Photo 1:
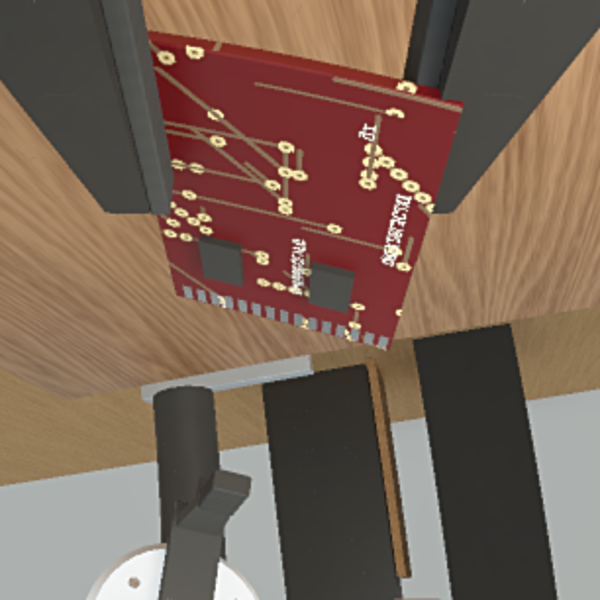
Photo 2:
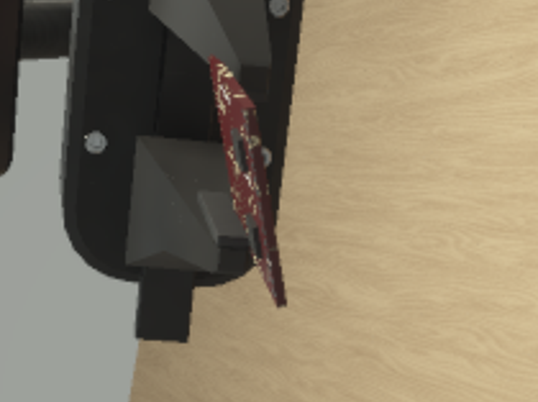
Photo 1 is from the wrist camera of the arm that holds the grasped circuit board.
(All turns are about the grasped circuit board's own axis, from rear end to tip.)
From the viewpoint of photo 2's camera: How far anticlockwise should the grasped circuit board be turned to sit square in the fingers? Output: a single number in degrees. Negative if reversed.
-16
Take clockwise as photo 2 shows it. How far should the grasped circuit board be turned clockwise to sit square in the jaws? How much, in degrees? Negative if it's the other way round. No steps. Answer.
16
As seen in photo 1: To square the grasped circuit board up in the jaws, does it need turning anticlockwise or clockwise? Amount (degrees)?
anticlockwise, 16°
